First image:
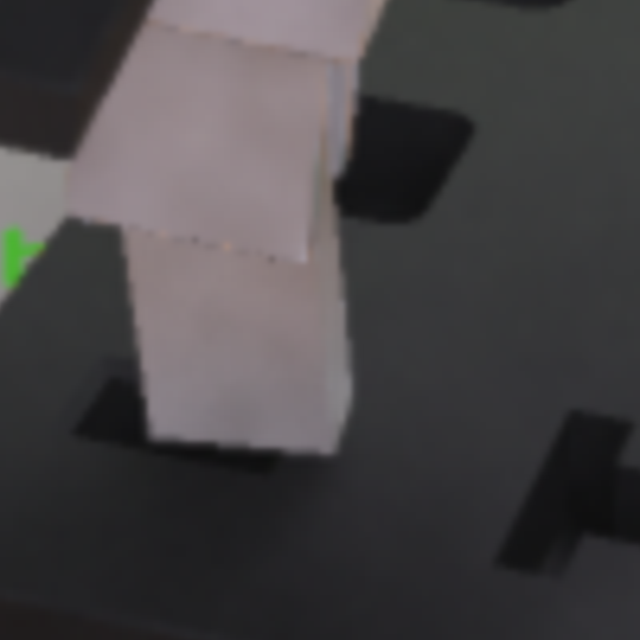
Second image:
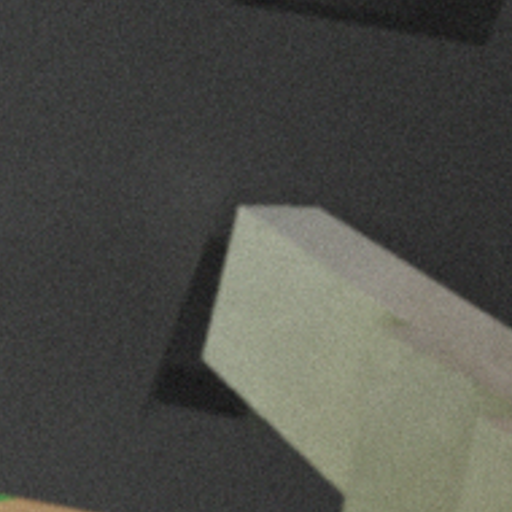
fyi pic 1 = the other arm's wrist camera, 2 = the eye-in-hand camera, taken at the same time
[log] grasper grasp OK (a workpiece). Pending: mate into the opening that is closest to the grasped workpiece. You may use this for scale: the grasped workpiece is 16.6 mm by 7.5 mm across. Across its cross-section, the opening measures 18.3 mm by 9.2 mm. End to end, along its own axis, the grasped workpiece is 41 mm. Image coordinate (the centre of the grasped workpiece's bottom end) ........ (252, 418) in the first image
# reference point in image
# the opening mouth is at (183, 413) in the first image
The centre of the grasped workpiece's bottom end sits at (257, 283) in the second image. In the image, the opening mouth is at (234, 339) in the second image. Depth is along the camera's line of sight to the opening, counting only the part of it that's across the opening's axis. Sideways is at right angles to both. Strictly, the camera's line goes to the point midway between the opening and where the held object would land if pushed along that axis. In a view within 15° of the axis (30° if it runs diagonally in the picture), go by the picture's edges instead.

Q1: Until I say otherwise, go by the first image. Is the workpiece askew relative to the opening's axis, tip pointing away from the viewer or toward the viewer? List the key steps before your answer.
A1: Tip at (252, 418)
10 mm back along its center line: (243, 335)
If it were straight, that would be at (249, 326)
The difference has a component of 7.4 px toward the viewer
At about 6.81 px/mm, that's 7.4 / 6.81 = 1.1 mm
Its tail end leans asin(1.1 / 10) = 6° that way, so its tip points away from the viewer
So: Away

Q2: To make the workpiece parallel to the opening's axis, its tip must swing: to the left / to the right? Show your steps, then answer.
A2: Tip at (252, 418)
10 mm back along its center line: (243, 335)
If it were straight, that would be at (249, 326)
The difference has a component of 6.9 px to the left
At about 11.46 px/mm, that's 6.9 / 11.46 = 0.6 mm
Its tail end leans asin(0.6 / 10) = 3° that way, so its tip points to the right
So: Left

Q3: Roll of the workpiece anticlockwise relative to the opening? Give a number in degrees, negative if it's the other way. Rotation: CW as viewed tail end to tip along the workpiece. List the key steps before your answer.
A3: Across its tip, its midline runs from (162, 409) to (343, 426)
Matched to the opening, that would run from (166, 401) to (340, 434)
So it's rolled about 7° anticlockwise
So: 7

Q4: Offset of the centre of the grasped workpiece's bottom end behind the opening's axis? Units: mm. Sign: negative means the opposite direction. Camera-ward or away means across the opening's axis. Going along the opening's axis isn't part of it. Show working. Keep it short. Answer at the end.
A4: The first image: tip at (252, 418), opening at (183, 413)
The second image: tip at (257, 283), opening at (234, 339)
Let g be the gap along the axis, d the offset away from the first image's camera, and s the offset to the right in the first image
s ≈ 6.2 mm
In the first image it looks -0.8 mm out along the axis: 0.79 g + 0.61 d - 0.01 s = -0.8
In the second image it looks -3.0 mm out along the axis: 0.56 g - 0.43 d - 0.71 s = -3.0
Solving: g = 0.8 mm, d = -2.2 mm
So: -2.2
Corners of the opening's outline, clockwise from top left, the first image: (109, 364), (297, 402), (260, 464), (67, 424)
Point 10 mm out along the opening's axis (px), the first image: (178, 322)
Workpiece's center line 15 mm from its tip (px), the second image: (356, 361)
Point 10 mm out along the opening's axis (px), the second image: (281, 389)
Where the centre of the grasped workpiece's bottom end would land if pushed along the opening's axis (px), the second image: (253, 280)
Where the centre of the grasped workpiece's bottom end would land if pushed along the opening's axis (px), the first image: (253, 425)
